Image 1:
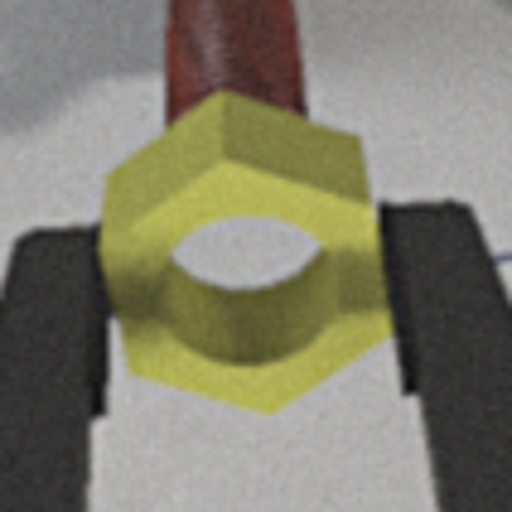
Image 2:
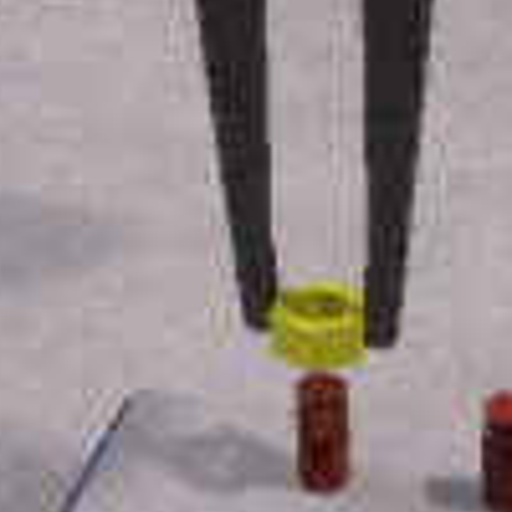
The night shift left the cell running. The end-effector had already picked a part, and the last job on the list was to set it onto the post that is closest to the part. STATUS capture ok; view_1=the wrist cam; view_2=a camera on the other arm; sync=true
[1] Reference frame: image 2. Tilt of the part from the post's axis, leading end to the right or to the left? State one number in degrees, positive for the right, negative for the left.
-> 0
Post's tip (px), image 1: (238, 152)
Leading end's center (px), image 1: (243, 216)
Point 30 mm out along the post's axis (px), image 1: (252, 381)
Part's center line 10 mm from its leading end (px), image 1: (248, 291)
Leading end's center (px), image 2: (321, 346)
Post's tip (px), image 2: (321, 385)
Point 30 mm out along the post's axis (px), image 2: (318, 262)
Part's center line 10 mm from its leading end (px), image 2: (320, 305)
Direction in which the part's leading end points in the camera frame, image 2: [0.05, 0.92, 0.39]
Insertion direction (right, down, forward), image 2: [0.05, 0.92, 0.39]
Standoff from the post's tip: 9.7 mm
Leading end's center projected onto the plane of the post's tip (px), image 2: (322, 385)
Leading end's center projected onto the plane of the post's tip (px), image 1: (239, 150)
